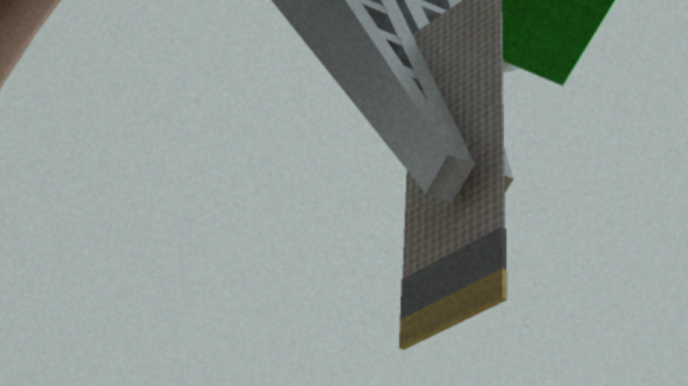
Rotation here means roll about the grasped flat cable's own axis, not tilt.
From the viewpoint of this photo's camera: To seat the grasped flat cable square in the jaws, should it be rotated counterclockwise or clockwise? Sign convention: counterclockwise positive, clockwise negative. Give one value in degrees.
13
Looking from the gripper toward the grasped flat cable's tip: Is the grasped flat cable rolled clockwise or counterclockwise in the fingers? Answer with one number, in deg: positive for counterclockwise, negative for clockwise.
13
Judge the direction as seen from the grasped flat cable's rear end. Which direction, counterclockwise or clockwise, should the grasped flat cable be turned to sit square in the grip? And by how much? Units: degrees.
clockwise, 13°
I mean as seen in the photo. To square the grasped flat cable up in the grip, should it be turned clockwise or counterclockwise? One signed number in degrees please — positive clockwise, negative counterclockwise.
-13
